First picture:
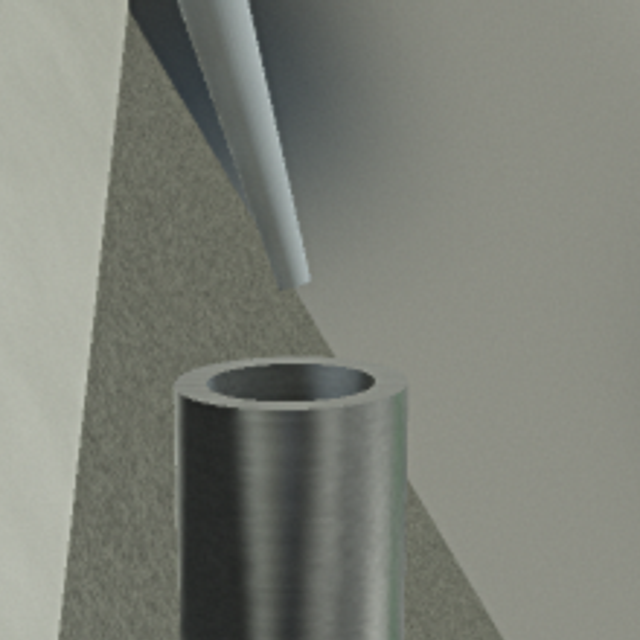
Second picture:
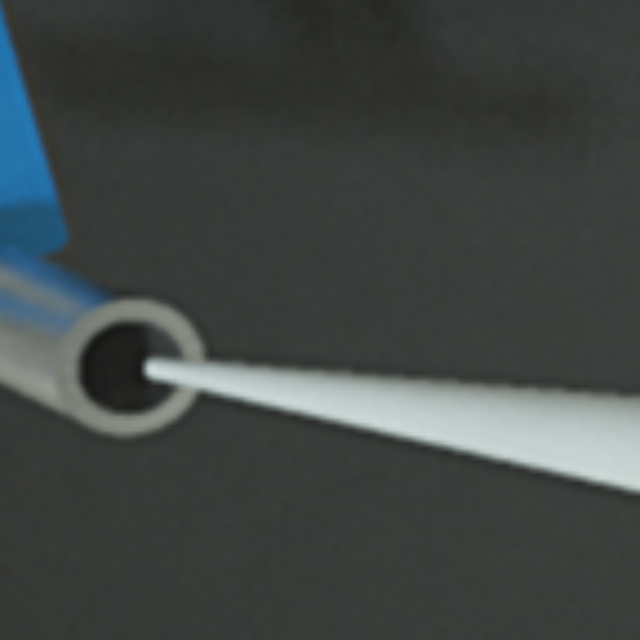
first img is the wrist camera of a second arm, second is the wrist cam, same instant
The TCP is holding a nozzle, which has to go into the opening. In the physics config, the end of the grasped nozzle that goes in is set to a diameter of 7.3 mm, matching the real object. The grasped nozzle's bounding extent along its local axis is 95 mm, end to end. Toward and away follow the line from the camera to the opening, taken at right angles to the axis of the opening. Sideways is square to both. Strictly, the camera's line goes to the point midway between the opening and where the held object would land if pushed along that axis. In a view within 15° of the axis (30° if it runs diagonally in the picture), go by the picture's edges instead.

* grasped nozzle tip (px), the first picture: (294, 284)
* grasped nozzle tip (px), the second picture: (154, 367)
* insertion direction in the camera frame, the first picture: [0.03, 0.91, 0.41]
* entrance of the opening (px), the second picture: (132, 367)
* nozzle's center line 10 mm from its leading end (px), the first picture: (229, 57)
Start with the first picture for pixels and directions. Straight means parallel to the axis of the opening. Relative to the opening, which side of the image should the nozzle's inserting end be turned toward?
Left
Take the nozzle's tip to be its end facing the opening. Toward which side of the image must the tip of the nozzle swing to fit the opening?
Left
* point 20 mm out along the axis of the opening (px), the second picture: (278, 432)
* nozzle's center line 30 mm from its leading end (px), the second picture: (495, 420)
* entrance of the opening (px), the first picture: (290, 382)
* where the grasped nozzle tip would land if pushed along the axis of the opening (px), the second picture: (122, 353)
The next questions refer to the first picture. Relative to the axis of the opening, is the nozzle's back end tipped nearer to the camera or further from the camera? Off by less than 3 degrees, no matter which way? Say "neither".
neither
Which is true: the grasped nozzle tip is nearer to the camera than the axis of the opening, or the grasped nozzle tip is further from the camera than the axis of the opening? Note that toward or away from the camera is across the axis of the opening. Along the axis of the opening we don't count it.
nearer
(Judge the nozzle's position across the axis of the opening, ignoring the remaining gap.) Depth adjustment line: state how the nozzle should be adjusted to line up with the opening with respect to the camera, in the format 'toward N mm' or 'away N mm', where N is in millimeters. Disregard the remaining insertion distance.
away 1.3 mm
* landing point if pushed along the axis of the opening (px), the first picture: (294, 388)
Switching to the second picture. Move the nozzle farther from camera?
Yes
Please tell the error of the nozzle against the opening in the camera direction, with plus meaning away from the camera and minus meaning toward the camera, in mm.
-1.1 mm
